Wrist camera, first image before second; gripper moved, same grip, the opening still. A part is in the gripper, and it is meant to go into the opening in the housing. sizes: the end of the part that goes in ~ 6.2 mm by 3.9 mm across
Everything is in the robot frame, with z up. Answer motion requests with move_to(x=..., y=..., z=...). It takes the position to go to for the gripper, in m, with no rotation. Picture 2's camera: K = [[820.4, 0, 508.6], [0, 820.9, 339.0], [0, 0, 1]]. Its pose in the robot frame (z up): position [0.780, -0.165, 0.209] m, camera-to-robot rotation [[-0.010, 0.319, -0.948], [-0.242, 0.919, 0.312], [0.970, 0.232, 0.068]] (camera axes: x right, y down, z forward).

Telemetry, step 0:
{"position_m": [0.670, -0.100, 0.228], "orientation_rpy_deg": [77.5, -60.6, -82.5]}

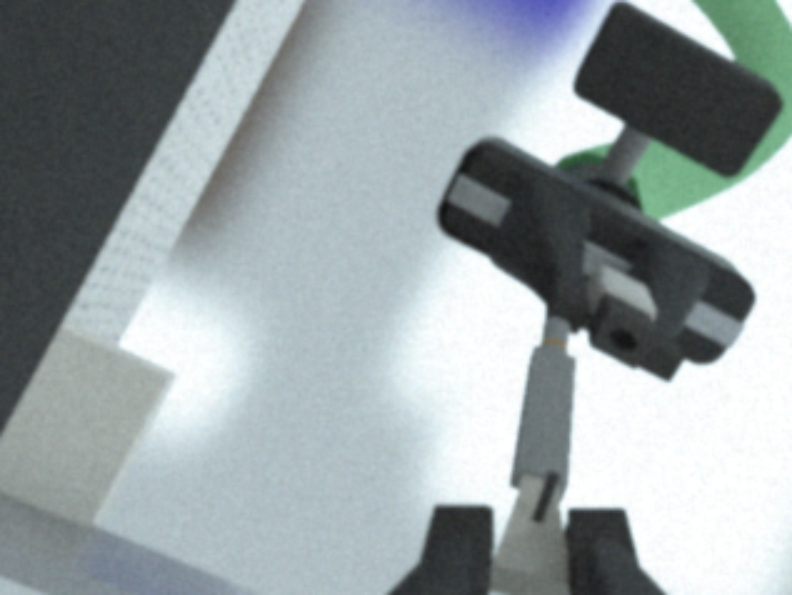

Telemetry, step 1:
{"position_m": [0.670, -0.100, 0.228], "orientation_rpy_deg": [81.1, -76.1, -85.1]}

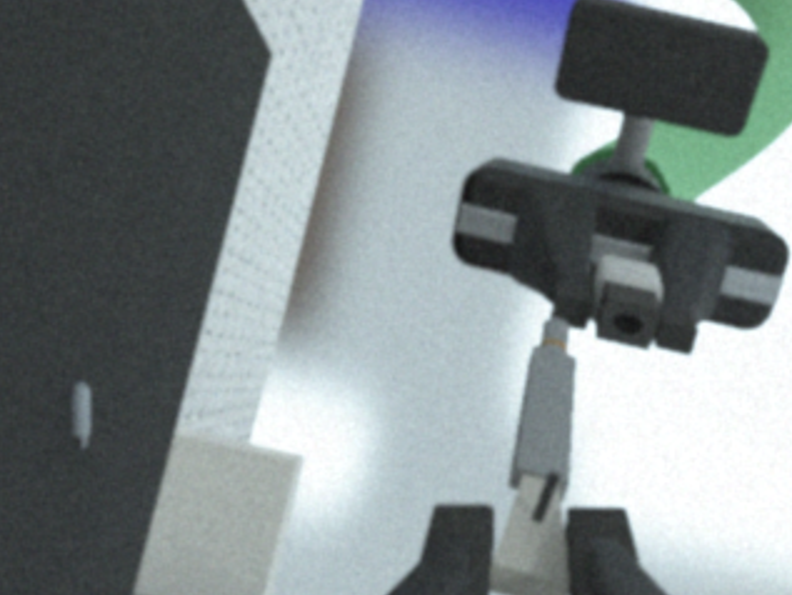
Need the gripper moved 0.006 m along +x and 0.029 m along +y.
move_to(x=0.676, y=-0.071, z=0.228)
